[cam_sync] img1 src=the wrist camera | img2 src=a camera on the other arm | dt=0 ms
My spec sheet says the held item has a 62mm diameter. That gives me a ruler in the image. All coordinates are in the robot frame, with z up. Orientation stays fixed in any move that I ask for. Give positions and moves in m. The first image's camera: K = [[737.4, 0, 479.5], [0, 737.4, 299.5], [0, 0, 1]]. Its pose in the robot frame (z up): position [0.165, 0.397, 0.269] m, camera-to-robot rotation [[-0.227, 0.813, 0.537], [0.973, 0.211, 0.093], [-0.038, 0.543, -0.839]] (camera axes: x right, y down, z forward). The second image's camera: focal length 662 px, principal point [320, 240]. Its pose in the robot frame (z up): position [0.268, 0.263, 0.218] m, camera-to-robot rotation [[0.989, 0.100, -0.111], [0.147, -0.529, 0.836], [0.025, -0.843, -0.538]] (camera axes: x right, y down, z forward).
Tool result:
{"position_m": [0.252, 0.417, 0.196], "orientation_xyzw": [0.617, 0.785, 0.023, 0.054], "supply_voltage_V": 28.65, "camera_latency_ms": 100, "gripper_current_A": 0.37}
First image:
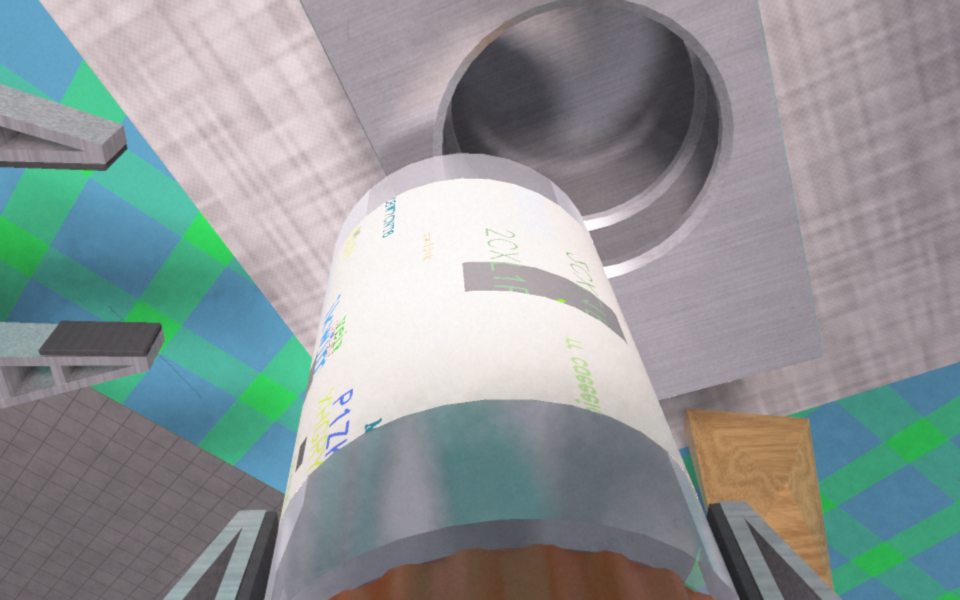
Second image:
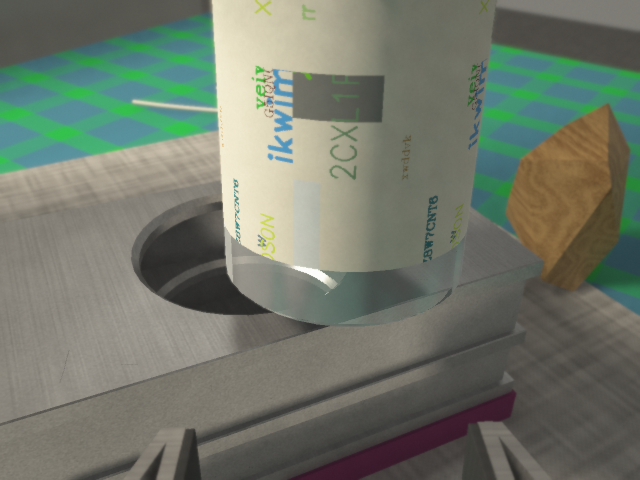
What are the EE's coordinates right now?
[0.252, 0.417, 0.196]

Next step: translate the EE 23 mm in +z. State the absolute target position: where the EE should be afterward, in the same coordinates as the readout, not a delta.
[0.252, 0.417, 0.219]

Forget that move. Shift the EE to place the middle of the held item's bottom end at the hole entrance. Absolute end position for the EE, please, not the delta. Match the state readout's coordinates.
[0.220, 0.437, 0.186]
